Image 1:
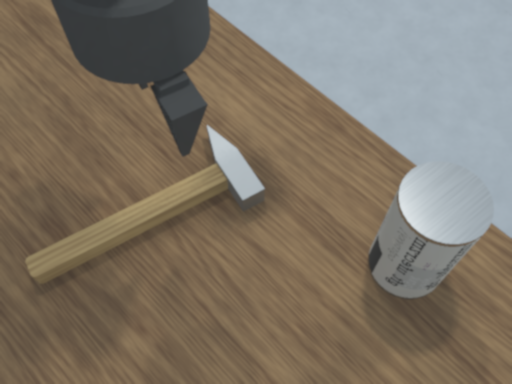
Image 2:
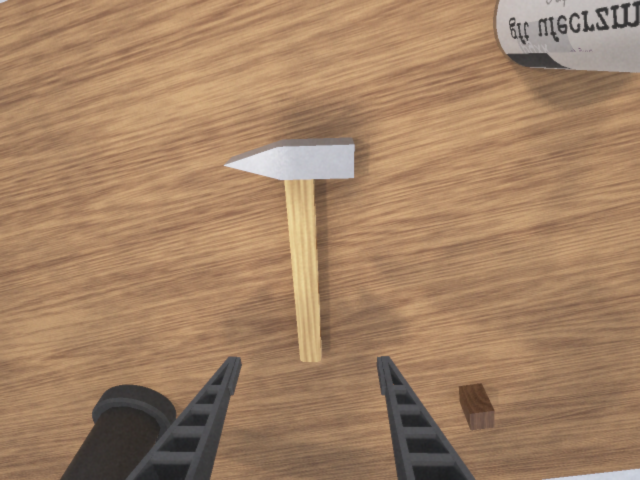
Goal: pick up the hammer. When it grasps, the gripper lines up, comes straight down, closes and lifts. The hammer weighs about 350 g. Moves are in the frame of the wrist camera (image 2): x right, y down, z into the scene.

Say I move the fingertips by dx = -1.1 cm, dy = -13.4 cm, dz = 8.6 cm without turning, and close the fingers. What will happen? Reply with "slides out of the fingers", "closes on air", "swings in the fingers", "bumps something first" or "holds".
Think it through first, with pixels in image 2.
Open fingertips: [254, 131] and [341, 129]
Their height above the table: 0.6 cm
Way in: clear.
Between the pads: nothing. They close 0.4 cm to the side of it.
Answer: closes on air
